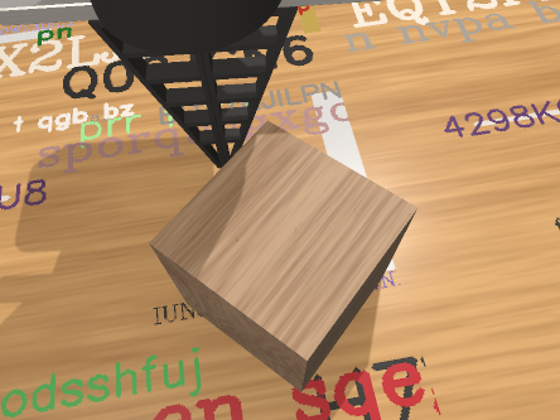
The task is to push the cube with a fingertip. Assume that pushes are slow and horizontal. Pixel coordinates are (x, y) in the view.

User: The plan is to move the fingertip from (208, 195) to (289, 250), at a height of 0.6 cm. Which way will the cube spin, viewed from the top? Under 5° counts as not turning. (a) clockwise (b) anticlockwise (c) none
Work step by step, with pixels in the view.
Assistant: In the view, it goes mostly right.
The center of mass is at (285, 263). Projected to the push's height, it's at (285, 287).
The push's line passes above the center of mass.
Pushing right, above the center of mass, turns it clockwise.
Answer: a
